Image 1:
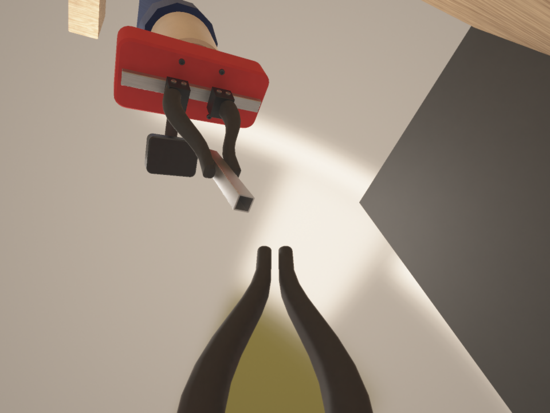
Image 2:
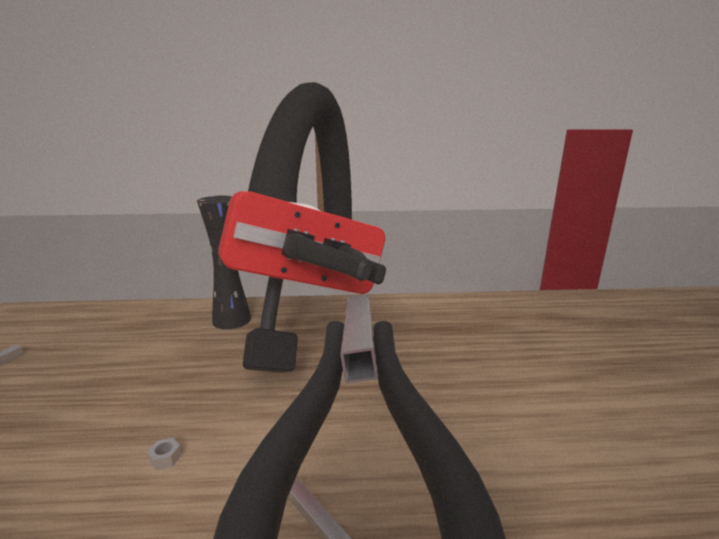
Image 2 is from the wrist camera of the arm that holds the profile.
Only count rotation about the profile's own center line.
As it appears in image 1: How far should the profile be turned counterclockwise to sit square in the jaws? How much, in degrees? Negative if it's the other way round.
8.7

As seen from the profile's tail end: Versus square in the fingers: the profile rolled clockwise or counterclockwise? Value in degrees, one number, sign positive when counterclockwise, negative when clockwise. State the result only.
8.7

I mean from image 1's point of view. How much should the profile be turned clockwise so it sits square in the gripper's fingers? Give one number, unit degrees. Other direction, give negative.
-8.7

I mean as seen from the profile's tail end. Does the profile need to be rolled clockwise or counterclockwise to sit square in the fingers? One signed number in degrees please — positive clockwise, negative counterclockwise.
8.7
